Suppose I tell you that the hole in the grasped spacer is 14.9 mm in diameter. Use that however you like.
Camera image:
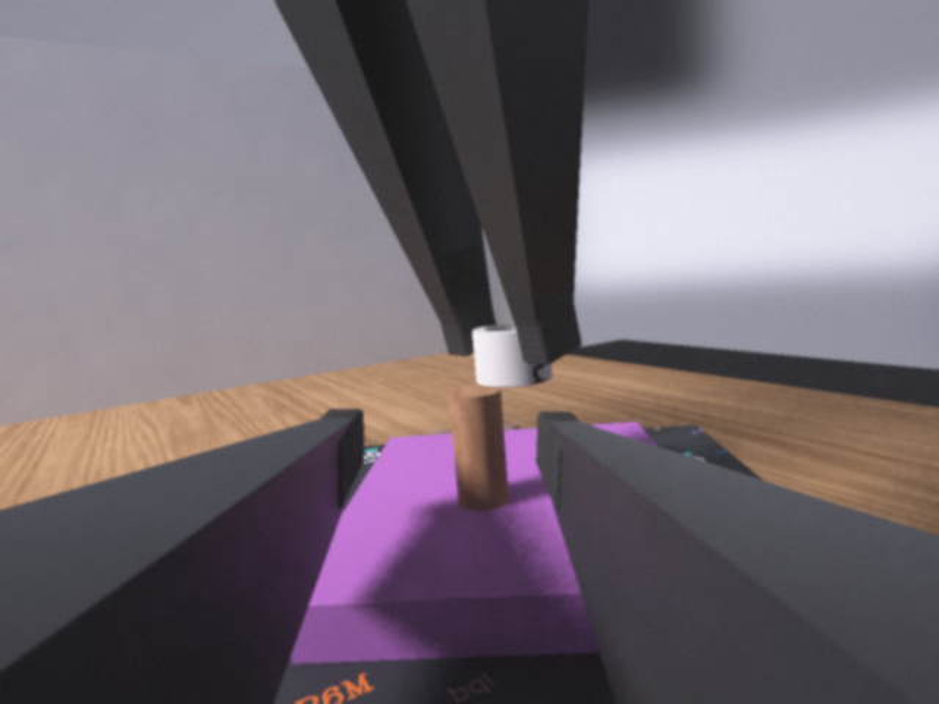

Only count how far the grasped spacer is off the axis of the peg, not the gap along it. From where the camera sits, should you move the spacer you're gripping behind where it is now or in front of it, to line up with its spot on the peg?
In front

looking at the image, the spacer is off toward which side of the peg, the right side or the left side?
the right side

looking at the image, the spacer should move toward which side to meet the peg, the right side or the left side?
the left side
